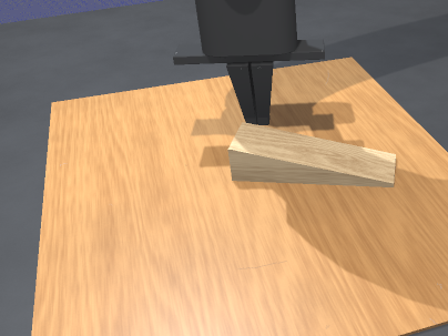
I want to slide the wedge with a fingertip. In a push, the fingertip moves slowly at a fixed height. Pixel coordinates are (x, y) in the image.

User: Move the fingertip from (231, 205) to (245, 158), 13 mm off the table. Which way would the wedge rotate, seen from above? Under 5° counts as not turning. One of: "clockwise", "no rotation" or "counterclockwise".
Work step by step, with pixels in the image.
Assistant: In the image, it goes mostly up.
The center of mass is at (295, 157). Projected to the push's height, it's at (294, 151).
The push's line passes left of the center of mass.
Pushing up, left of the center of mass, turns it clockwise.
Answer: clockwise
